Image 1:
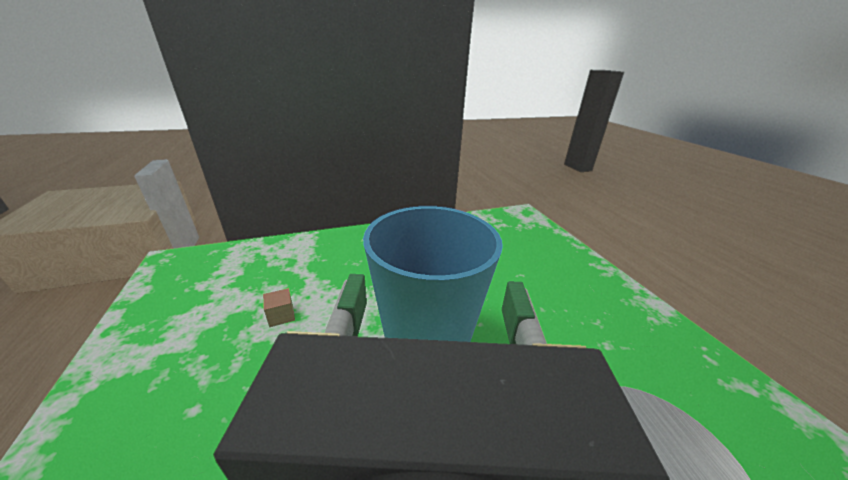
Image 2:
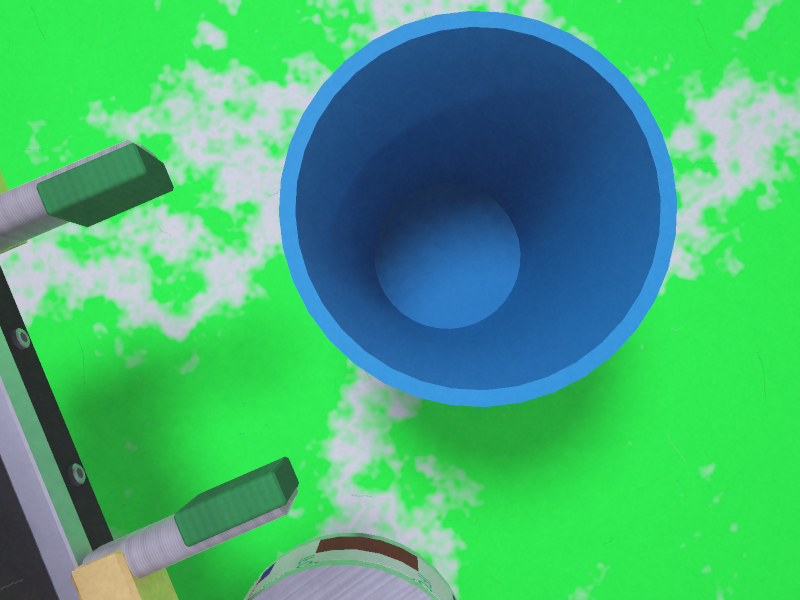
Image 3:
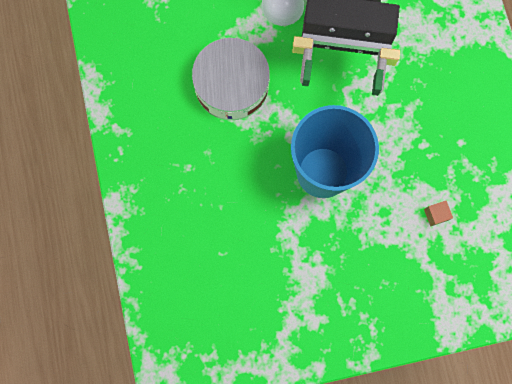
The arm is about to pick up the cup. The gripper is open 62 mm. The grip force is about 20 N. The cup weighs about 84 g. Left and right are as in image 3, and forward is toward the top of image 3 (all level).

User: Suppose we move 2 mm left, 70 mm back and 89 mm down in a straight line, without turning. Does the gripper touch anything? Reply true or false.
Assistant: true
